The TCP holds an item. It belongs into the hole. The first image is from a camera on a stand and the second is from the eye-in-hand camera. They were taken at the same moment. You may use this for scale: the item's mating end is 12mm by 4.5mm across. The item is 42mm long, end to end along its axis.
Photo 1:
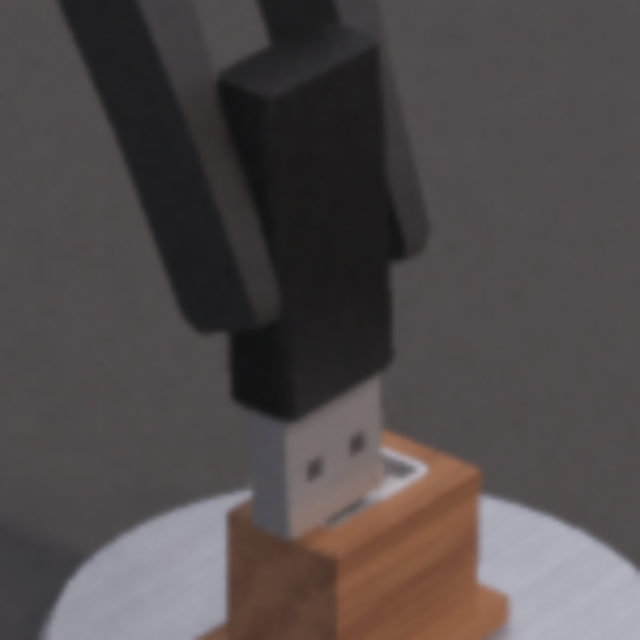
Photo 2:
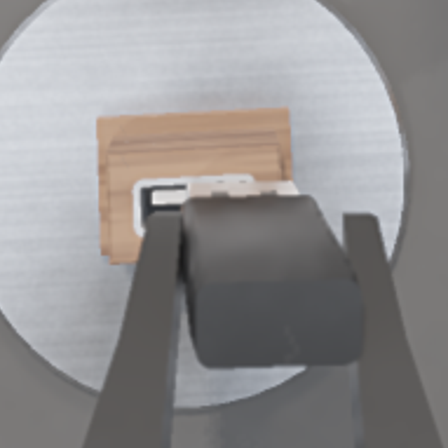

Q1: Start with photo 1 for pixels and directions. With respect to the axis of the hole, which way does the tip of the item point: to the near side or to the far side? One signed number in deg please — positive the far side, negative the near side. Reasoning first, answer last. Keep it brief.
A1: If it were straight, the item would be seen about 60° from end-on
It's seen about 59° from end-on
Its tail end leans 60 - 59 = 1° to the near side, so its tip points to the far side
=> +1
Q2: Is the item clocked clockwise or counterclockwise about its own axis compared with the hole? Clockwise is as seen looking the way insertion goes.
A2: clockwise
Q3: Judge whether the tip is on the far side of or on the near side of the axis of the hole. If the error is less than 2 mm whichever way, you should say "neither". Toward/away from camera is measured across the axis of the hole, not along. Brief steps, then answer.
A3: Tip at (318, 506), hole at (354, 487)
Gap along the axis ≈ 0.5 mm
Pushed straight in, it lands at (318, 510)
Its miss has a component of 24.0 px to the near side
Scale that way ≈ 5.9 px/mm
Offset = 24.0 / 5.9 = 4.1 mm
=> near side
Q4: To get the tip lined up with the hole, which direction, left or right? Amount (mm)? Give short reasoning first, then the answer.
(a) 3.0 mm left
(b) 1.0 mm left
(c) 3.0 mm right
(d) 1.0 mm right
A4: Tip at (318, 506), hole at (354, 487)
Gap along the axis ≈ 0.5 mm
Pushed straight in, it lands at (318, 510)
Its miss has a component of 35.5 px left
Scale that way ≈ 11.78 px/mm
Offset = 35.5 / 11.78 = 3.0 mm
=> c
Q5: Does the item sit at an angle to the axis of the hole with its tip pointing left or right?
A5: right
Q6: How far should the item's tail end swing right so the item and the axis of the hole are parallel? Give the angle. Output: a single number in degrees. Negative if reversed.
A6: +3
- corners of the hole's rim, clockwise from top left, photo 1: (286, 505), (377, 451), (421, 469), (330, 524)
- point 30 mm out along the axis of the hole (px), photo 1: (358, 172)
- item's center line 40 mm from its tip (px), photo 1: (299, 82)
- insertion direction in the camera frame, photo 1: [0.02, 0.90, 0.43]
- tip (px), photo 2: (240, 202)
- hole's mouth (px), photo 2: (195, 205)
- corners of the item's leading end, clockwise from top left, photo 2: (186, 182), (293, 180), (293, 221), (186, 223)
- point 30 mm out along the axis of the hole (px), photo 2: (193, 277)
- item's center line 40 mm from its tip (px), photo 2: (276, 315)
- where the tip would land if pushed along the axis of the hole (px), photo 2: (240, 201)
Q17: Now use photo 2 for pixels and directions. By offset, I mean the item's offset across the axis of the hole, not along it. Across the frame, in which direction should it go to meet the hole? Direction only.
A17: left
